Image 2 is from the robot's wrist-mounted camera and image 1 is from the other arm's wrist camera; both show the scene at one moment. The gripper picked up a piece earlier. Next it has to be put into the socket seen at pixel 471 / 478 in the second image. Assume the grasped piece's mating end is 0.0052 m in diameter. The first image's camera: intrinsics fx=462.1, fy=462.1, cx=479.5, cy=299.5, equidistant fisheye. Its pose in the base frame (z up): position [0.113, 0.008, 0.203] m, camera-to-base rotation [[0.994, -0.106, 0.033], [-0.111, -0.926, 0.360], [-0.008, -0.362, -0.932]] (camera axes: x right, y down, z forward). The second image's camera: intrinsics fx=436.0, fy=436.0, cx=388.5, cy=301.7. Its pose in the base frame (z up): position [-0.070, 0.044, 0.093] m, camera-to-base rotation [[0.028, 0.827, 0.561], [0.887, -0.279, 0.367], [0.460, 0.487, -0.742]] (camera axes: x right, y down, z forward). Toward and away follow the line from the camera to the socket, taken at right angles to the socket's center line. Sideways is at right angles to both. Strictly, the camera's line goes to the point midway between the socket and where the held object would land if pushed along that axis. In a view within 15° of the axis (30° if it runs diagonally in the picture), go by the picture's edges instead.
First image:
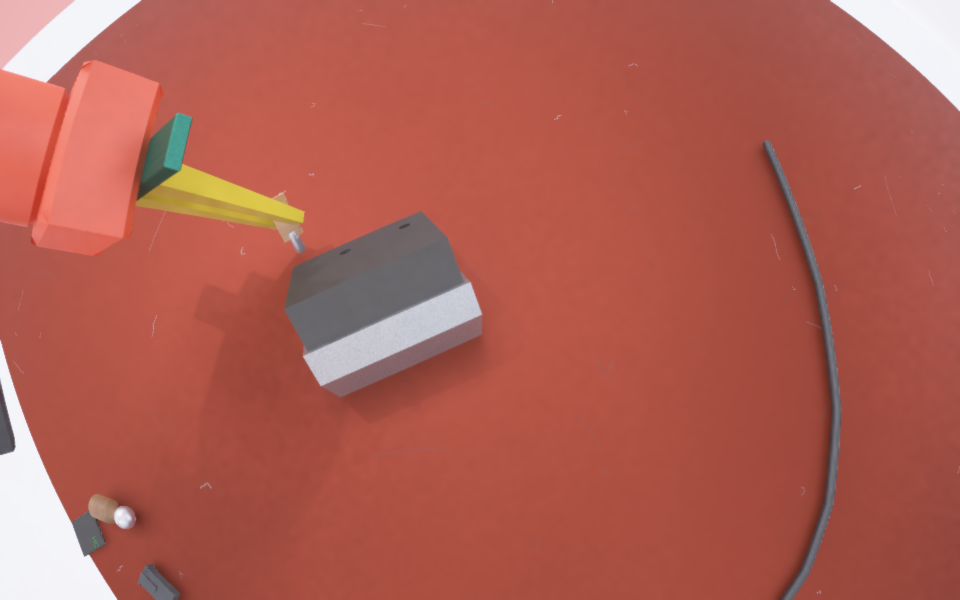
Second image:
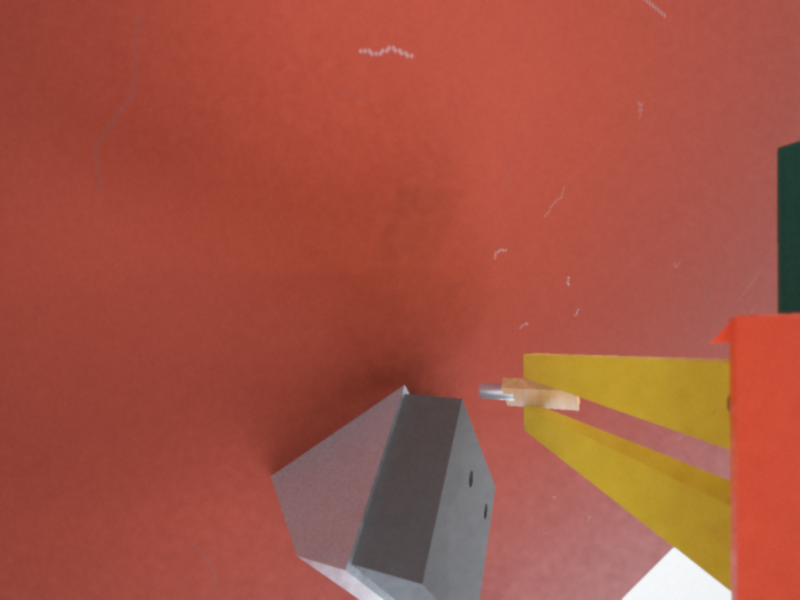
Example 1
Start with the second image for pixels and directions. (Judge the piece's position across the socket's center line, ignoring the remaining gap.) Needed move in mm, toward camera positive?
-9.3 mm
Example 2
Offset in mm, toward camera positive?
9.3 mm
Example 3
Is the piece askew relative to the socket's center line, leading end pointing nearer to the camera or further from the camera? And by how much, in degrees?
3 degrees further
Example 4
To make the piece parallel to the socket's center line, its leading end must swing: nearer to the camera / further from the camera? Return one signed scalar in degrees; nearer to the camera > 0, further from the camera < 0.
3
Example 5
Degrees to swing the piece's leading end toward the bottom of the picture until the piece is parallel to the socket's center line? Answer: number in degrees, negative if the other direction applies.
-1
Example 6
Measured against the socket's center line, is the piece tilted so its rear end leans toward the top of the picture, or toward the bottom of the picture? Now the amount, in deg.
1 degree up
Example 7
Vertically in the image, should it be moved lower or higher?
Lower
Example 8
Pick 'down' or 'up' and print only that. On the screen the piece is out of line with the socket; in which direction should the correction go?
down
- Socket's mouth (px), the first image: (345, 251)
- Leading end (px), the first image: (301, 251)
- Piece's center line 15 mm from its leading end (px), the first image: (287, 224)
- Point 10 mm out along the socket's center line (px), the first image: (336, 231)
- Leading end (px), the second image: (480, 390)
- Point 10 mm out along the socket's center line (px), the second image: (501, 483)
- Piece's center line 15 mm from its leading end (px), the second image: (526, 392)
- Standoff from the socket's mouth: 3.6 mm
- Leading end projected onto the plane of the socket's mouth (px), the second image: (470, 389)
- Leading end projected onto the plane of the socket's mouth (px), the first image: (304, 257)
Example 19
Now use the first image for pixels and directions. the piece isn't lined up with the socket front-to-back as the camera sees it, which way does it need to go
forward, toward the camera
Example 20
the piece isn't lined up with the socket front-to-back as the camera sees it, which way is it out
back, away from the camera
